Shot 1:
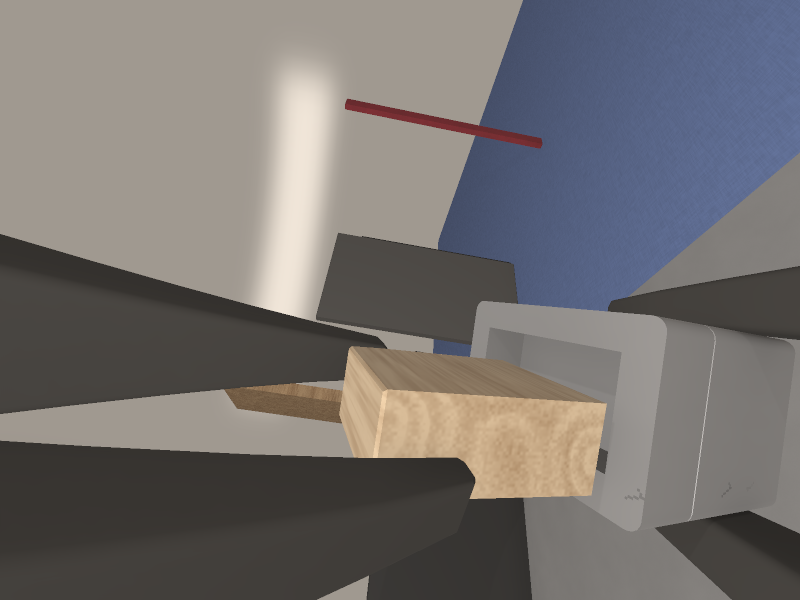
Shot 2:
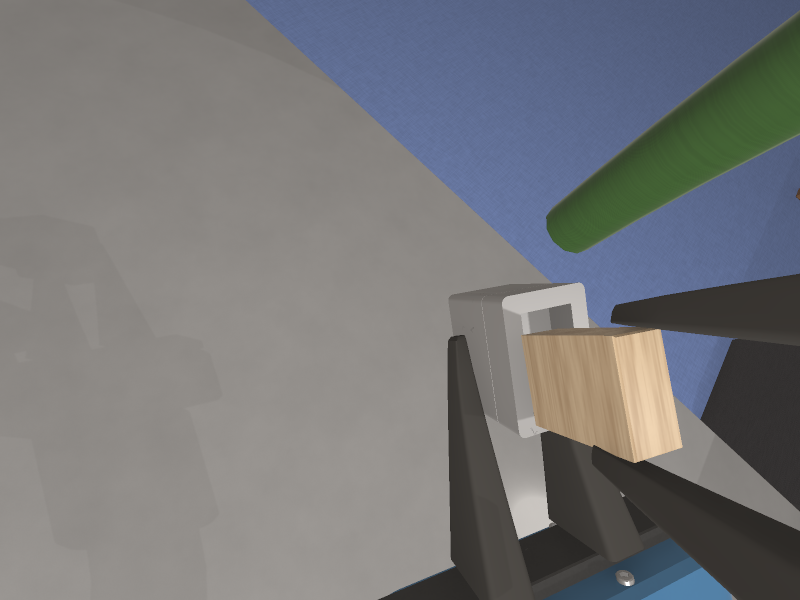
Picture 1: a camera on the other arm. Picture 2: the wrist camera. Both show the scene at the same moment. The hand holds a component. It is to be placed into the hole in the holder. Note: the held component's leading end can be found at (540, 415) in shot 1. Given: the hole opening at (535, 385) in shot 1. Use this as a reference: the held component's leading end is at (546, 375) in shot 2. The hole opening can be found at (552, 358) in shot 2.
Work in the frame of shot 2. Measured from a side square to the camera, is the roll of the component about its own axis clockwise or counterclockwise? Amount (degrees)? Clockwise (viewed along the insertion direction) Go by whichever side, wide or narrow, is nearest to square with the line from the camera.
18° counterclockwise
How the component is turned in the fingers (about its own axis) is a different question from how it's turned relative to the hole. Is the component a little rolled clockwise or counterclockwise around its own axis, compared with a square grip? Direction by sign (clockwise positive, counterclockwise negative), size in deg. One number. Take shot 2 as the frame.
-16
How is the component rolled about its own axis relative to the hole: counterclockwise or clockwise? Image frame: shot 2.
Clockwise
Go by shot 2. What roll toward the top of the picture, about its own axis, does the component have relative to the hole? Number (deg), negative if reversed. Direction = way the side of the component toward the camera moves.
+2
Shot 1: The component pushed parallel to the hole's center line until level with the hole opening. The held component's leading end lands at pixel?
(548, 415)
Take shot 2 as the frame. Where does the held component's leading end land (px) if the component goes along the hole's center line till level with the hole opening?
(542, 374)
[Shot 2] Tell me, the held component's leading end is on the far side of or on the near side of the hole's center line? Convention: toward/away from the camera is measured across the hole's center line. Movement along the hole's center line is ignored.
Near side
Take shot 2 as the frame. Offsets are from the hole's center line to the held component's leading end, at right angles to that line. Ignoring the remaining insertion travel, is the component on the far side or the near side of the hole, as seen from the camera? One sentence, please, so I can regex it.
It is on the near side.
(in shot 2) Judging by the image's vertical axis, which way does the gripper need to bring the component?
Up
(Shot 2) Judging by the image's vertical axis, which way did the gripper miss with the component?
Down
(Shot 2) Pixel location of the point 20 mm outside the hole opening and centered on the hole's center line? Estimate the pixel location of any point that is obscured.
(614, 374)
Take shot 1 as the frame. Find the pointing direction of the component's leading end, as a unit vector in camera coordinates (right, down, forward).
[0.95, 0.13, 0.29]
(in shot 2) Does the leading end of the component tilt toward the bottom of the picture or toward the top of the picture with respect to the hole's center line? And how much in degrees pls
6° down
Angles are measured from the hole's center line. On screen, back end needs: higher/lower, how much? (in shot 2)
Lower, 6°
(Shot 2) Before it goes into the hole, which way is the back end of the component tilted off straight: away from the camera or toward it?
The back end is tilted 3° toward the camera.
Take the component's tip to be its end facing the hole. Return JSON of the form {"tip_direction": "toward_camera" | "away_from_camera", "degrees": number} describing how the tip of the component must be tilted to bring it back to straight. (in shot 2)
{"tip_direction": "toward_camera", "degrees": 3}
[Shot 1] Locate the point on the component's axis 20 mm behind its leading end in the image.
(425, 409)
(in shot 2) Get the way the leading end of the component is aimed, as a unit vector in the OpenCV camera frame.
[-0.27, 0.09, 0.96]
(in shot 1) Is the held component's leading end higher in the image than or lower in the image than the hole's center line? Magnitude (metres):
0.005 m lower
